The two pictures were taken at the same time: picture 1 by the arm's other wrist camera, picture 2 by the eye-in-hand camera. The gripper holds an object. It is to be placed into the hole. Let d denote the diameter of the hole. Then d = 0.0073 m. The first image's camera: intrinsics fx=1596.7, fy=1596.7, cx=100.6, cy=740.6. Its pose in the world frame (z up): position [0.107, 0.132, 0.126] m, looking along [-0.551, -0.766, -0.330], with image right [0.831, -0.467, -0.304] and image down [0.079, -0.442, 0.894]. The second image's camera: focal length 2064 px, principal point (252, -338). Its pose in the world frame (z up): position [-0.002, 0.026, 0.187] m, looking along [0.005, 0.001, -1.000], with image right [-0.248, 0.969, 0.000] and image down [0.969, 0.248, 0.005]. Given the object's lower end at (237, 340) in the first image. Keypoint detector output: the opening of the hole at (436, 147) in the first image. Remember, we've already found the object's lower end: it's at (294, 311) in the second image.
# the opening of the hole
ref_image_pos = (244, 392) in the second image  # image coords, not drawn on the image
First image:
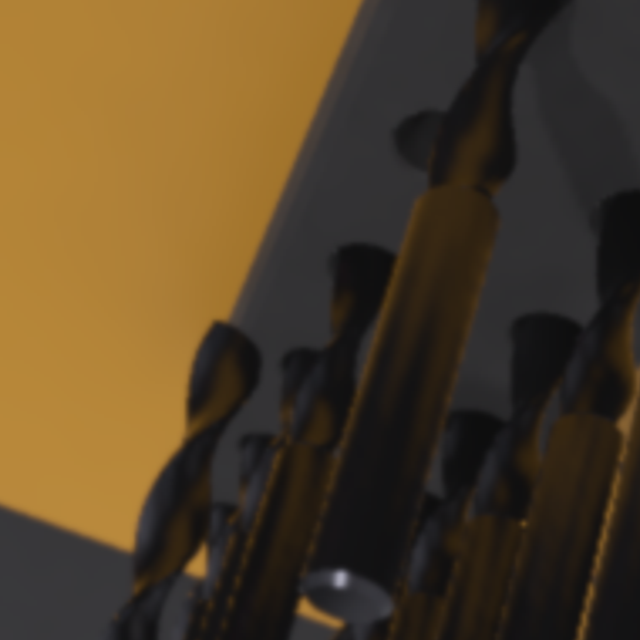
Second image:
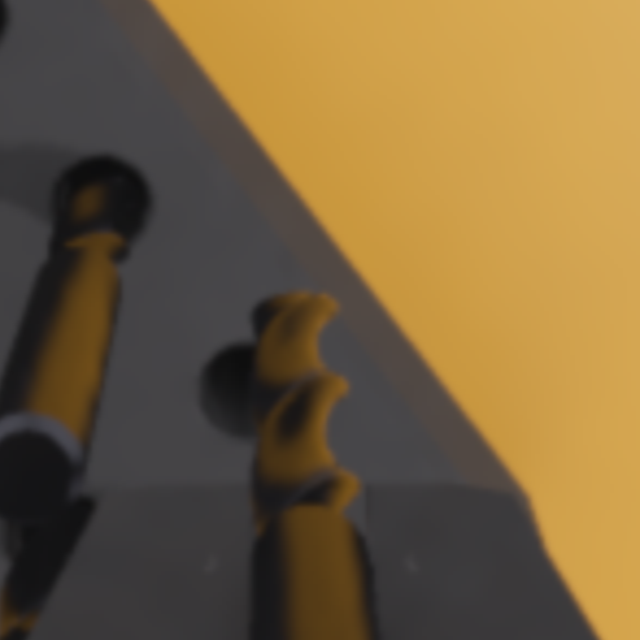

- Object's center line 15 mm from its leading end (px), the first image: (185, 492)
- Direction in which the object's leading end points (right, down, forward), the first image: [0.30, -0.89, 0.33]
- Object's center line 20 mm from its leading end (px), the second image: (301, 423)
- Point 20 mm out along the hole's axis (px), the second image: (243, 500)
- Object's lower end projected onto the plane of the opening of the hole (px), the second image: (289, 232)
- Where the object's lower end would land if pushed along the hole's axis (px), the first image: (297, 163)

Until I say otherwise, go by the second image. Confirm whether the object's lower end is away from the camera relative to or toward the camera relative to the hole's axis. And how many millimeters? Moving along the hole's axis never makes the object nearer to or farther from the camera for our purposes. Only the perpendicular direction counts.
Toward, 12.2 mm

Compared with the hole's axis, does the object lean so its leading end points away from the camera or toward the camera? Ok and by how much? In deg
0.0 deg

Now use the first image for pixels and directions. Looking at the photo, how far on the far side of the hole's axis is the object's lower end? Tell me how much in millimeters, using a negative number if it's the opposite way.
6.8

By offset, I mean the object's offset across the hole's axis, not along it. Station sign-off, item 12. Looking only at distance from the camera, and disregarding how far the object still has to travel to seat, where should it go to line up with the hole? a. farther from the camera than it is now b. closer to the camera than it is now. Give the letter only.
b
